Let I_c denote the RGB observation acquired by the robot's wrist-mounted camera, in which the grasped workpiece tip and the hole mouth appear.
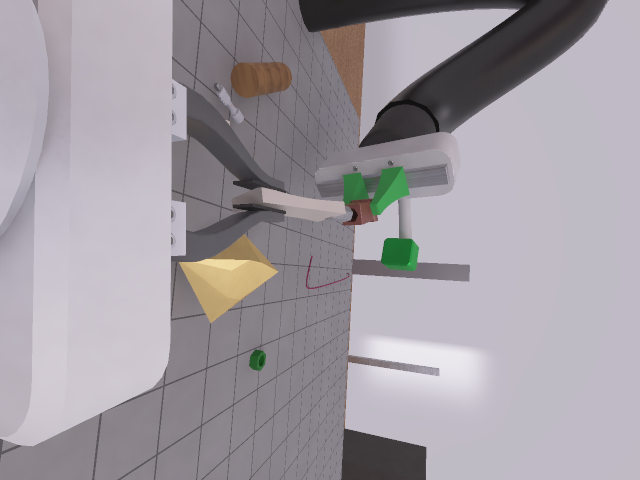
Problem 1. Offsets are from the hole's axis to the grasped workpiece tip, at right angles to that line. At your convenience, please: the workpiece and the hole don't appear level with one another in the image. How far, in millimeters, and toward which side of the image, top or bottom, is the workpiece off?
Toward the top, 1.7 mm

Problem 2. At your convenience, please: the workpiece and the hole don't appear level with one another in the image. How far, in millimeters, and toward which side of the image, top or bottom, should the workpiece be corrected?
Toward the bottom, 1.7 mm

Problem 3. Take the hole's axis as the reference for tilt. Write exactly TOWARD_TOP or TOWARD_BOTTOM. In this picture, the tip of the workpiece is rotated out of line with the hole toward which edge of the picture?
TOWARD_BOTTOM

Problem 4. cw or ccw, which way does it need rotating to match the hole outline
cw

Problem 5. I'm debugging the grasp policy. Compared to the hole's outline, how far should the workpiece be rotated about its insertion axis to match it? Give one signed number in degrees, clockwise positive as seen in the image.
9.9°

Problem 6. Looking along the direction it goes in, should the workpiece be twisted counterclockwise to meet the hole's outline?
No.

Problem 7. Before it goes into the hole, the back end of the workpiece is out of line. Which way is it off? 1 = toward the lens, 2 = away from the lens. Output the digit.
2

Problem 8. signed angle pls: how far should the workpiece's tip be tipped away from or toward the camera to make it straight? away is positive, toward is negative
+2.6°

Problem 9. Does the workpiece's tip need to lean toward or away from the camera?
It needs to lean away from the camera.

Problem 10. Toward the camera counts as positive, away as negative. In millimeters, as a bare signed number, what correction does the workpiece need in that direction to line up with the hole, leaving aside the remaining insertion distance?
-5.6

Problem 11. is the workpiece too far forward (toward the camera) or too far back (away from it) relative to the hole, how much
too far forward, 5.6 mm
